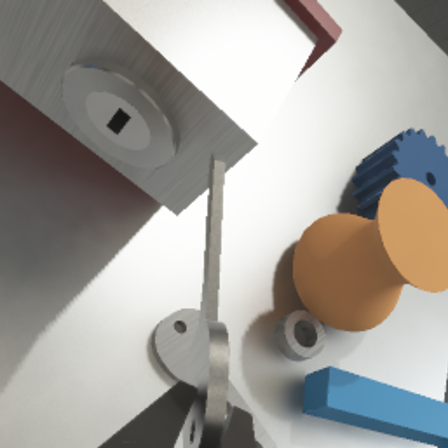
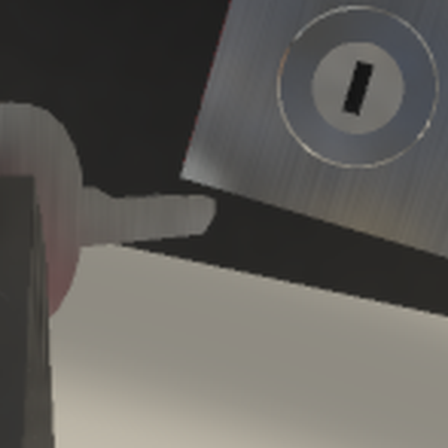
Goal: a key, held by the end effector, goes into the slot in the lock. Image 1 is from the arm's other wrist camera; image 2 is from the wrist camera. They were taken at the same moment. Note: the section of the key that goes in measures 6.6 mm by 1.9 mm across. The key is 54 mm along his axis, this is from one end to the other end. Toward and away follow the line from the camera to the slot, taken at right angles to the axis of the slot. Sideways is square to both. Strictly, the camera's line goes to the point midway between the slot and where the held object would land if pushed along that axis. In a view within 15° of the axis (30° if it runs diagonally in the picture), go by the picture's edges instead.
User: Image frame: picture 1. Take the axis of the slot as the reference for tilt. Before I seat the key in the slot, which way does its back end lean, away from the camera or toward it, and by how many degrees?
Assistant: Away from the camera, by 1.5 degrees.
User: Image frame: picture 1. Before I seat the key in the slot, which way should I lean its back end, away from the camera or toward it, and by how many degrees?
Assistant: Toward the camera, by 1.5 degrees.
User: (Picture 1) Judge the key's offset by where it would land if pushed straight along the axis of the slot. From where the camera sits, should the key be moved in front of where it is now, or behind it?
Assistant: behind
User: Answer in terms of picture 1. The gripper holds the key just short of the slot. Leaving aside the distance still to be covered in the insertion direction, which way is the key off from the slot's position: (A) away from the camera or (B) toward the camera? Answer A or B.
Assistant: B
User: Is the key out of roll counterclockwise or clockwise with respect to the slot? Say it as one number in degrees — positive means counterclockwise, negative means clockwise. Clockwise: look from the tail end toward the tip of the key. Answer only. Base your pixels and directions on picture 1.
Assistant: 15.6
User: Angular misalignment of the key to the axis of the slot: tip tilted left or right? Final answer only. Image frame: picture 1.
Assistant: Left
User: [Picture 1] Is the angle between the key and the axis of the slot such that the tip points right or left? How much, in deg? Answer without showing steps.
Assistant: 22.5 degrees left
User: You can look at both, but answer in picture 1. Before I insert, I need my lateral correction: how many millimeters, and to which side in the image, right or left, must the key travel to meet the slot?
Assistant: 16.2 mm, left
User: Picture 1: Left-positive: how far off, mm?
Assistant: -16.2 mm
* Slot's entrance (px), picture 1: (118, 121)
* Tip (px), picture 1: (216, 156)
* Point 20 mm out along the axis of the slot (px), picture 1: (65, 193)
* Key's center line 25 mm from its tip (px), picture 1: (209, 288)
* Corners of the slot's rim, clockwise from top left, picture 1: (119, 107), (131, 117), (117, 135), (106, 125)
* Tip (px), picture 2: (208, 207)
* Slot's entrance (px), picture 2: (358, 88)
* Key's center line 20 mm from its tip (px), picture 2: (129, 212)
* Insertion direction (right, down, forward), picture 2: [-0.01, -0.16, 0.99]
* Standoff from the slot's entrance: 8.0 mm
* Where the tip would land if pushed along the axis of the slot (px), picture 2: (213, 198)
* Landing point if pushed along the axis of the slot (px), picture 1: (234, 127)
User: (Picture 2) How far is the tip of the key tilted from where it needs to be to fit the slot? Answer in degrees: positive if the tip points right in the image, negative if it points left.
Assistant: +21.5°
